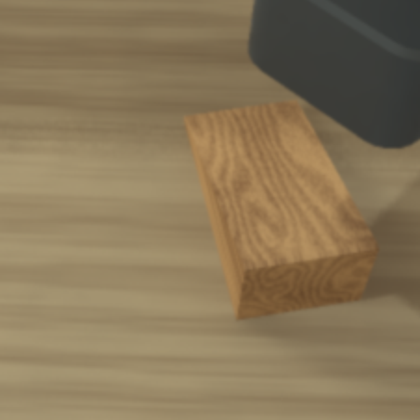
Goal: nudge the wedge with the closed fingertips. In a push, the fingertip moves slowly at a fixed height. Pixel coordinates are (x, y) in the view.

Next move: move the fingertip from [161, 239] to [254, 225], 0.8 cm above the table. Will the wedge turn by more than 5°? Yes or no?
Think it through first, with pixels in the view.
In the view, it goes mostly right.
The center of mass is at [279, 216]. Projected to the push's height, it's at [278, 221].
The push's line passes through the center of mass.
Pushing right, through the center of mass, slides it with almost no turn.
Answer: No
